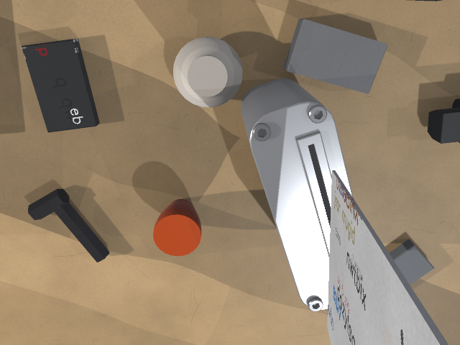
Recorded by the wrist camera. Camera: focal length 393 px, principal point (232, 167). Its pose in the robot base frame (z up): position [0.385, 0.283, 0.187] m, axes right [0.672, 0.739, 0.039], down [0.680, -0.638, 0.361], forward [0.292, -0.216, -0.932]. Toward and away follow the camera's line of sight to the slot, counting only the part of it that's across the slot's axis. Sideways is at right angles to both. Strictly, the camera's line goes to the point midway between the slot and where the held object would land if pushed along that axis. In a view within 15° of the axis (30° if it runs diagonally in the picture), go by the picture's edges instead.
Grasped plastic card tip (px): (330, 252)
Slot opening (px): (328, 210)
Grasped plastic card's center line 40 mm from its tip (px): (356, 330)
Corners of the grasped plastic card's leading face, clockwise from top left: (331, 174), (334, 174), (330, 322), (327, 322)
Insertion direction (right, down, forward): [-0.04, -0.36, 0.93]
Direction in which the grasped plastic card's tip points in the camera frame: [0.10, -0.23, 0.97]
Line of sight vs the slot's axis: 31 degrees
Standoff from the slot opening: 25.4 mm
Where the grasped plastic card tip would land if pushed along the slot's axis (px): (312, 214)

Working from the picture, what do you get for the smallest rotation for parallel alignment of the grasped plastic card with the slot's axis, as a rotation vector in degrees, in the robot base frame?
[-1, 11, 0]

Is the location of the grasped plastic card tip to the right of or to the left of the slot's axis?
Left

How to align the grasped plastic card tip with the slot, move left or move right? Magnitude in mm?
Right, 6.0 mm

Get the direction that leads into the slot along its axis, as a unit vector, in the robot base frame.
[0.00, 0.00, -1.00]

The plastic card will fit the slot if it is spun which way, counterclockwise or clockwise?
counterclockwise

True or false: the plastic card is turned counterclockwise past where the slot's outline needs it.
False

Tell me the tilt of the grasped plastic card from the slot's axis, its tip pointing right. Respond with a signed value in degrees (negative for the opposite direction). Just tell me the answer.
+3

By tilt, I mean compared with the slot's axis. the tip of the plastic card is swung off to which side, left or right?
right

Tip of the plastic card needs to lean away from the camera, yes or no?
No

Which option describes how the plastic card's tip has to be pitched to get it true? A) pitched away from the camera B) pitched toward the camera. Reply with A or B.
B
